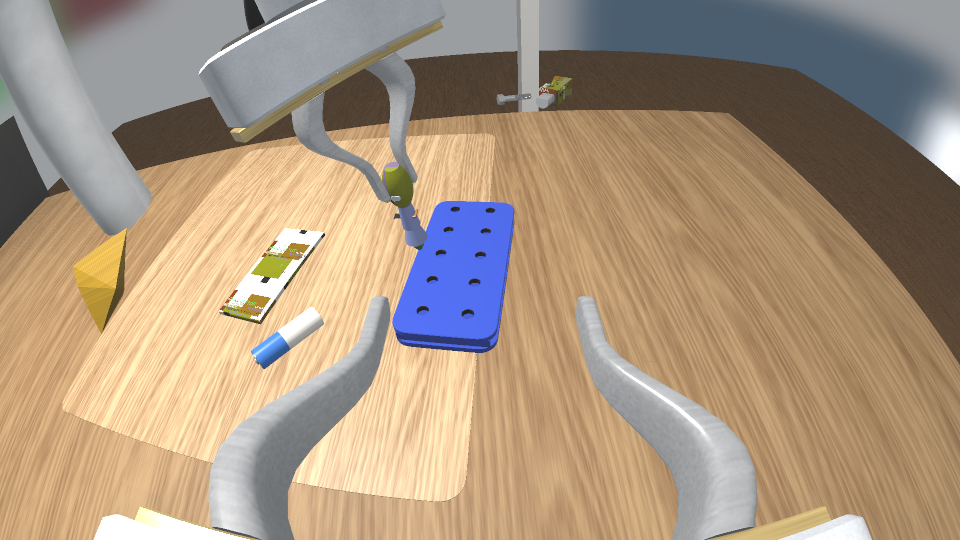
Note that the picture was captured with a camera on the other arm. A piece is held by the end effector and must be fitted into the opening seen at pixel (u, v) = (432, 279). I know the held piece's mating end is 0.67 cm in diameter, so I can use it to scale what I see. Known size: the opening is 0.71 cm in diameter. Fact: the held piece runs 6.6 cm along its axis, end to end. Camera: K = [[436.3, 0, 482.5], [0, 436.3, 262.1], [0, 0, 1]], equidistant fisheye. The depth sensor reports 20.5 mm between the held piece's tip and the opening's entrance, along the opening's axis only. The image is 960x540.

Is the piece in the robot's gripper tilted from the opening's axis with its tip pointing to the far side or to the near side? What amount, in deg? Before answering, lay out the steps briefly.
If it were straight, the piece would be seen about 52° from end-on
It's seen about 44° from end-on
Its tail end leans 52 - 44 = 8° to the near side, so its tip points to the far side
Answer: 8 degrees to the far side

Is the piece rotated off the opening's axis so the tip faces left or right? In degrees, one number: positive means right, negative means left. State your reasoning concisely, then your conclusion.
Tip at (420, 248)
50 mm back along its center line: (399, 188)
If it were straight, that would be at (408, 179)
The difference has a component of 10.3 px left
At about 1.79 px/mm, that's 10.3 / 1.79 = 5.8 mm
Its tail end leans asin(5.8 / 50) = 7° that way, so its tip points right
Answer: 7

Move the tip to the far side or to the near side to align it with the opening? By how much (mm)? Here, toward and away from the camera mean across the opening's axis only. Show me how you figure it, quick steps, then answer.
Tip at (420, 248), opening at (432, 279)
Gap along the axis ≈ 20.5 mm
Pushed straight in, it lands at (424, 272)
Its miss has a component of 8.9 px to the far side
Scale that way ≈ 1.03 px/mm
Offset = 8.9 / 1.03 = 8.6 mm
Answer: 8.6 mm to the near side
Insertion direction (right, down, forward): [0.05, 0.75, 0.66]
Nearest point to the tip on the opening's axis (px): (428, 255)
